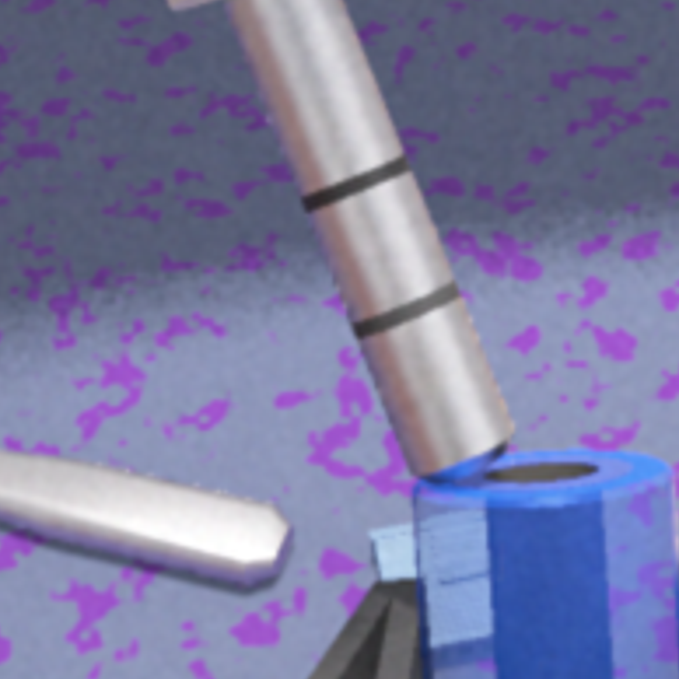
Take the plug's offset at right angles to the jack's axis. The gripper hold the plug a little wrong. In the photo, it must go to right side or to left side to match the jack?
Right side
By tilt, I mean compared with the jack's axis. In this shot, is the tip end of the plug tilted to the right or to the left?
It's tilted to the right.
